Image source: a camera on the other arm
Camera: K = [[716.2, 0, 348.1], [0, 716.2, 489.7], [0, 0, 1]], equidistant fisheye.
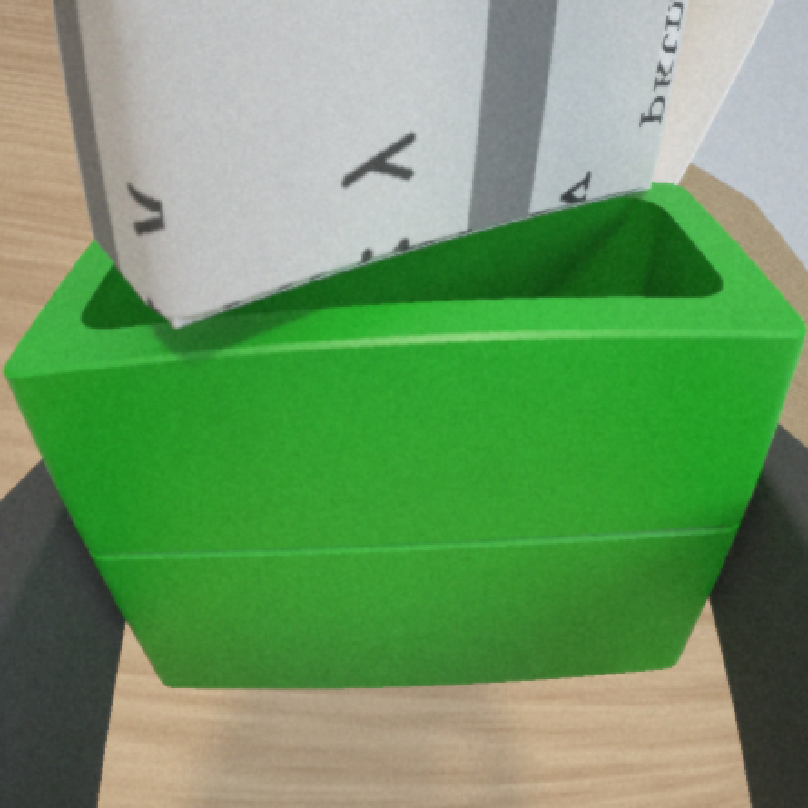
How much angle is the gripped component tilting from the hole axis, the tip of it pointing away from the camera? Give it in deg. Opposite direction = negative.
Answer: 3
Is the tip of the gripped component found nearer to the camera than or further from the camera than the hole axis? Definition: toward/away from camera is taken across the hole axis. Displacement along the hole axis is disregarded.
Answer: Further
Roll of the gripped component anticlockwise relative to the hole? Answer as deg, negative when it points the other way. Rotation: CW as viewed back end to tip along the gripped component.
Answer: 35
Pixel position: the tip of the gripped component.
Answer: x=400, y=196
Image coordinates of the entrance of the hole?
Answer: x=398, y=243
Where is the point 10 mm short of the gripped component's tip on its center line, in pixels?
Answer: x=405, y=100
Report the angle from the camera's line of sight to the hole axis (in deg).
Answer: 65
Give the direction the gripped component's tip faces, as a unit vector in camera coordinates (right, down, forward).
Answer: [-0.01, 0.68, 0.73]
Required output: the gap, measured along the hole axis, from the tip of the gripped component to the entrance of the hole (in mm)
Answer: 3.5
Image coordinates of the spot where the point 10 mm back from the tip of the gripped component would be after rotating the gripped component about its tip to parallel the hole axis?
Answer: x=393, y=98
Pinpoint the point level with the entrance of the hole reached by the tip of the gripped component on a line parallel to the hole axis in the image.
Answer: x=402, y=228
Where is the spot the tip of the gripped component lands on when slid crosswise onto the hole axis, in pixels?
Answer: x=396, y=210
